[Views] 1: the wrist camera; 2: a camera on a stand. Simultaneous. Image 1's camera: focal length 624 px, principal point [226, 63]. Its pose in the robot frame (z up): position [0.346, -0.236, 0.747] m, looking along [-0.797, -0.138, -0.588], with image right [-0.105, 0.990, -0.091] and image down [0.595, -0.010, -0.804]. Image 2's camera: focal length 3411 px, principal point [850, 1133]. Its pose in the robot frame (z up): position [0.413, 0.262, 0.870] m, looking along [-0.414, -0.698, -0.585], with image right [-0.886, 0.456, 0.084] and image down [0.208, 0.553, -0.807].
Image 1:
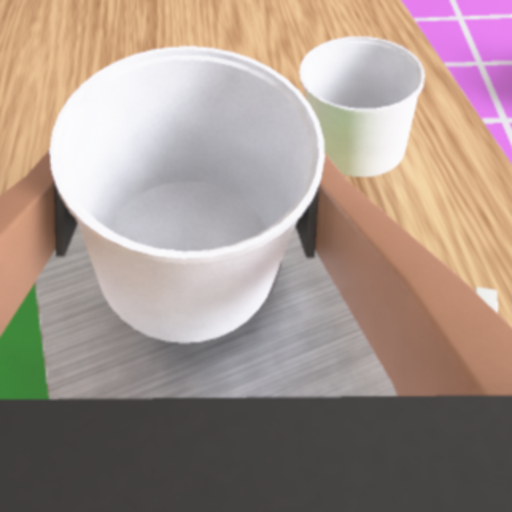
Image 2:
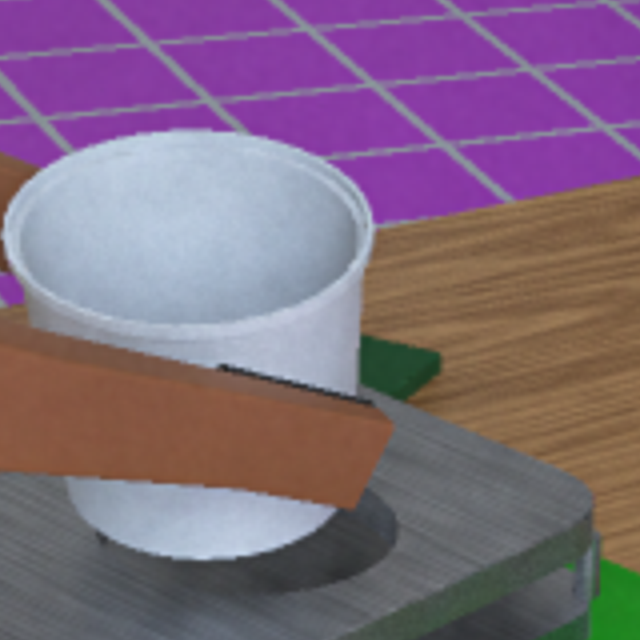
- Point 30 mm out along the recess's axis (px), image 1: [177, 187]
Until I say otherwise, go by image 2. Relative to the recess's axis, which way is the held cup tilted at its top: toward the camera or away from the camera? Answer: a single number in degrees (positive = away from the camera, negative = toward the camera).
-10
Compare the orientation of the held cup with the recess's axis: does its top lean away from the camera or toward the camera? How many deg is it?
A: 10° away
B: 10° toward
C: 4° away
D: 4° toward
B
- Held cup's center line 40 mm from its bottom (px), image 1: [188, 162]
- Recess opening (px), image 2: [248, 525]
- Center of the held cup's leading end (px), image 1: [187, 253]
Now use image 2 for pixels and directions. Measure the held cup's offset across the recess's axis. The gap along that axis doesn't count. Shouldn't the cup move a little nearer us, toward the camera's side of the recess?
No
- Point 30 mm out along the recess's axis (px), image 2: [244, 367]
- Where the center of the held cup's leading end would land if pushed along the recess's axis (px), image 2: [211, 533]
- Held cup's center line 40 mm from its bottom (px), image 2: [193, 275]
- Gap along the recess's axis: 12 mm
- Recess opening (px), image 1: [191, 256]
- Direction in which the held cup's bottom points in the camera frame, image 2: [-0.07, 0.69, 0.72]
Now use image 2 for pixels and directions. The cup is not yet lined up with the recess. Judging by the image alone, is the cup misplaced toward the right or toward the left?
Toward the left
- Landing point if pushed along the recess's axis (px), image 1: [192, 278]
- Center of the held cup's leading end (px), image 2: [209, 473]
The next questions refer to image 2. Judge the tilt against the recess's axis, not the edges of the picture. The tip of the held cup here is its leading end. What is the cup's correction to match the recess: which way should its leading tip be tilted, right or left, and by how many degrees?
Left, 2 degrees
